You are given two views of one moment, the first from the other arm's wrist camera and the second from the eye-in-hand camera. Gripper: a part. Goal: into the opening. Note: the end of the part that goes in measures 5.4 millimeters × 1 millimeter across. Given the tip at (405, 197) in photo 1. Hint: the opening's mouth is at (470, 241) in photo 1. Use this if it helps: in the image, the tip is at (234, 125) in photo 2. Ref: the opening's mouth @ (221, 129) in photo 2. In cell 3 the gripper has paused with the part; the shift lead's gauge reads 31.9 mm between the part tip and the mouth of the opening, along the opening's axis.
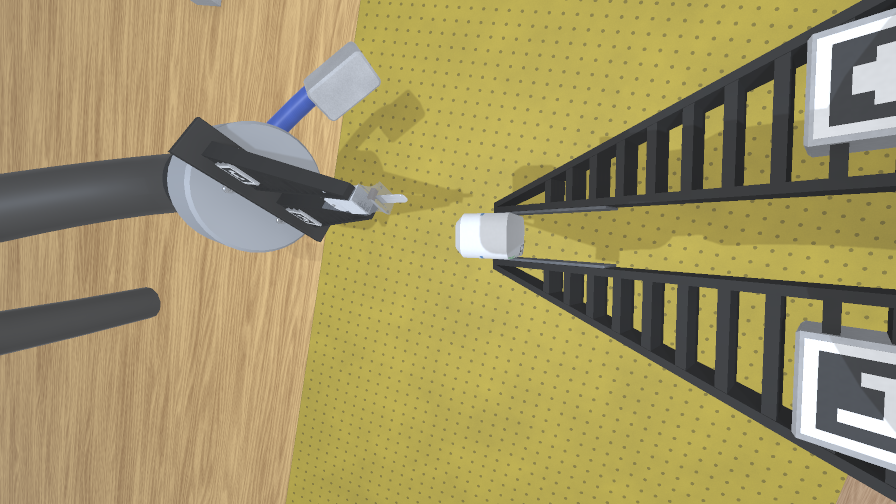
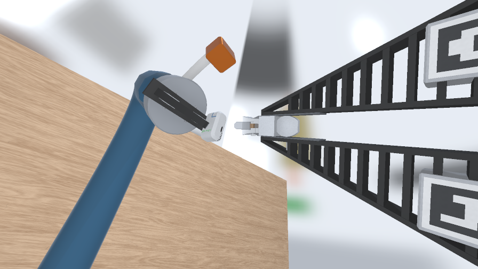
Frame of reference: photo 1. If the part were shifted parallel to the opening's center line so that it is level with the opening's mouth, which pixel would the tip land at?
(480, 194)
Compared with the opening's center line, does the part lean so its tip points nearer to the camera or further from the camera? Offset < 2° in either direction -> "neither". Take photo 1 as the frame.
nearer
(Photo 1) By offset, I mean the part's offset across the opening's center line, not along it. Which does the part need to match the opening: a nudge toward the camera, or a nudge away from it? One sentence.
It needs a nudge toward the camera.
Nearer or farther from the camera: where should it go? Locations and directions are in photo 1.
nearer
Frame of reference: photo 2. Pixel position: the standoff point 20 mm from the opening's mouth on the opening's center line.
(238, 126)
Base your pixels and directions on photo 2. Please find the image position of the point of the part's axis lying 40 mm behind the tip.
(286, 126)
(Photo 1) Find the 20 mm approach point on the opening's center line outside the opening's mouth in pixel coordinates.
(419, 240)
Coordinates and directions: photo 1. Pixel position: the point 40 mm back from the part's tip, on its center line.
(339, 201)
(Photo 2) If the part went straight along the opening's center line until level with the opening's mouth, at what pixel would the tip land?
(204, 130)
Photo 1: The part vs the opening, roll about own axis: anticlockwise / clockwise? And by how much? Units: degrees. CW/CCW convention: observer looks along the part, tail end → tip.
Hard to tell from this view: somewhere between 3° anticlockwise and 38° anticlockwise. A closer look or another angle would help.
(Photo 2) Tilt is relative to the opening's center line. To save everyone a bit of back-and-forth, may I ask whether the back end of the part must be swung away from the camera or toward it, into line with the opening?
Away
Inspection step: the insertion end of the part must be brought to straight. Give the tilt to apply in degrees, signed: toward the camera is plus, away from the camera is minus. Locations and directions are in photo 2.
5°
